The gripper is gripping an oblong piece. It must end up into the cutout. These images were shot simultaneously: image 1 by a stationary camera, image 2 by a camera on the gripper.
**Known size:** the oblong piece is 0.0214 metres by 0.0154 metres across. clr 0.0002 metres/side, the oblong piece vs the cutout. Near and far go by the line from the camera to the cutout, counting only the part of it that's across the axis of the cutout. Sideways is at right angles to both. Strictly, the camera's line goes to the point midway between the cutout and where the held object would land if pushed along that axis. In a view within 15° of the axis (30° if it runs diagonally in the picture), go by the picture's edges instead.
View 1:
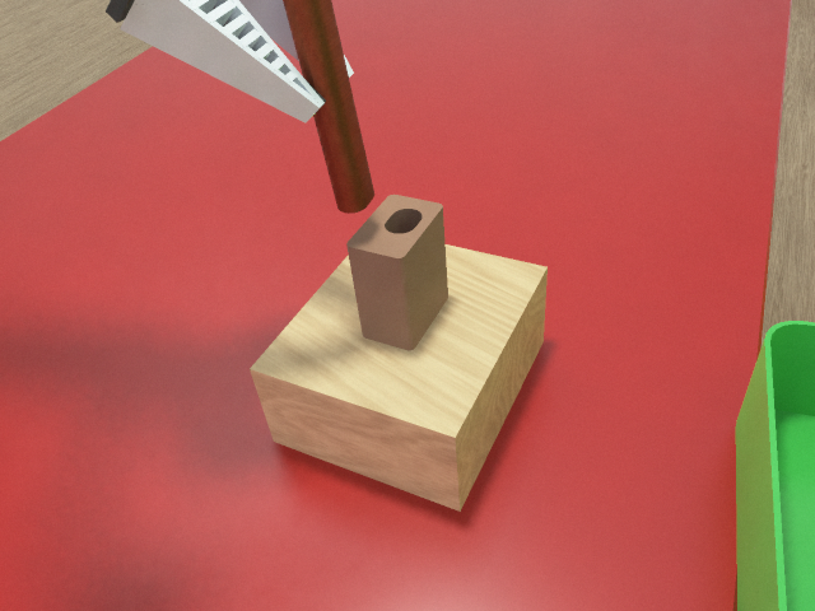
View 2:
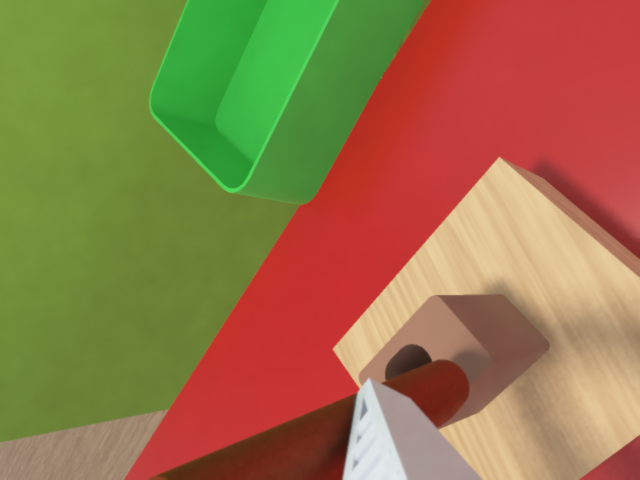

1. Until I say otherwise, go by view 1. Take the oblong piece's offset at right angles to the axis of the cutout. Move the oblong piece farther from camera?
Yes
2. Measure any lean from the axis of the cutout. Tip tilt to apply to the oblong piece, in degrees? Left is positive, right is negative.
+4.4°
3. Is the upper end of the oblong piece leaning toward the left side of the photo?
Yes
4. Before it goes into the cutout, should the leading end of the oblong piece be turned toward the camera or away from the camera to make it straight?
away
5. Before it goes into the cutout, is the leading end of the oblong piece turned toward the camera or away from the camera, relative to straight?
toward
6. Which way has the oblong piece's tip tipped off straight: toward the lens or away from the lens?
Toward the lens, by 2.8°.
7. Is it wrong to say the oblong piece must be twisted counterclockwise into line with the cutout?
Yes
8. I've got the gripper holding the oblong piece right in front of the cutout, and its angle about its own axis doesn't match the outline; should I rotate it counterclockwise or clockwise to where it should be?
Rotate it 6.2° clockwise.
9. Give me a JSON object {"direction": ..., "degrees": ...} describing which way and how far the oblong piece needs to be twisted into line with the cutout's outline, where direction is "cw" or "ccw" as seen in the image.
{"direction": "cw", "degrees": 6.2}
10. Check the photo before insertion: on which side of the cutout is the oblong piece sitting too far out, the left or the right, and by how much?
The left, 21.1 mm
